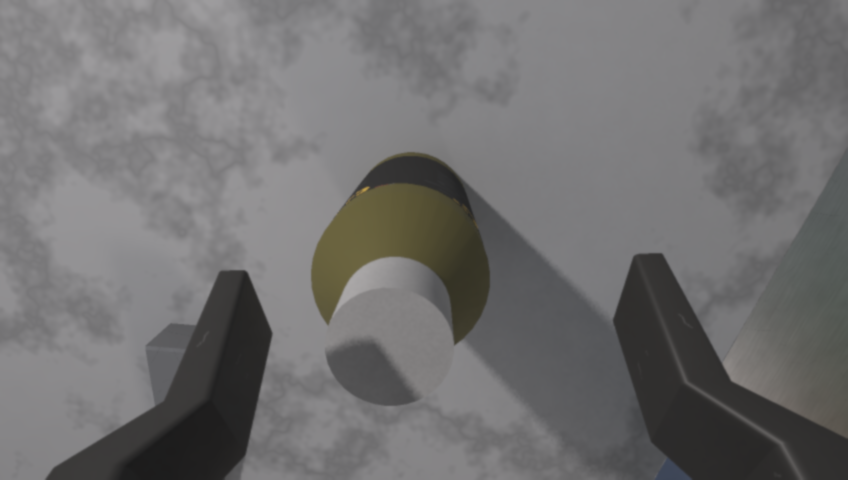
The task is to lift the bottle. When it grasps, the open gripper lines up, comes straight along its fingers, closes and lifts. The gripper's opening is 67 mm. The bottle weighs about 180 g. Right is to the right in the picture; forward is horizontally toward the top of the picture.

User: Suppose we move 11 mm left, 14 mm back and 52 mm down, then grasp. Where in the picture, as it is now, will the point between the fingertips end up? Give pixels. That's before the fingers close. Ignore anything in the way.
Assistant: [398, 278]

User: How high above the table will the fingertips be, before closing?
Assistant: 108 mm

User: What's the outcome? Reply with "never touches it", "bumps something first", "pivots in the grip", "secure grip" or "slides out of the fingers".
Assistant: secure grip

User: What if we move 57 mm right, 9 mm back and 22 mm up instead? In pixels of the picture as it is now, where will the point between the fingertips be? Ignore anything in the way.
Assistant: [822, 412]

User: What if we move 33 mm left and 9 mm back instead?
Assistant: [267, 343]

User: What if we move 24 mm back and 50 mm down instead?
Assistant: [436, 314]
